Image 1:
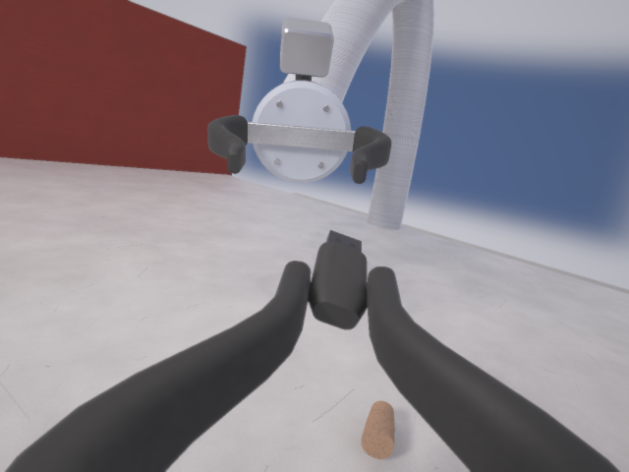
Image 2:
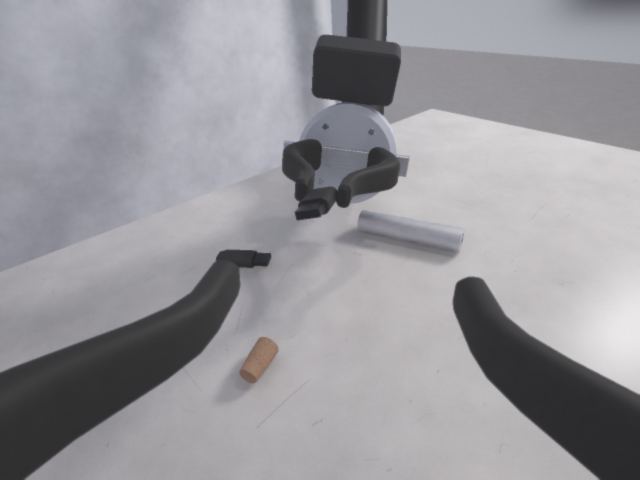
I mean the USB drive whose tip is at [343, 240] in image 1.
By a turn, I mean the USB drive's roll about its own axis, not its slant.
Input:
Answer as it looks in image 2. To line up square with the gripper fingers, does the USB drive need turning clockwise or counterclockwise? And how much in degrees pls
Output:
clockwise, 17°

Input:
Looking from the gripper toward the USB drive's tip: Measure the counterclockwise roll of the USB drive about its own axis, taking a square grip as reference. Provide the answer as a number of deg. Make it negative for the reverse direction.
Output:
-17
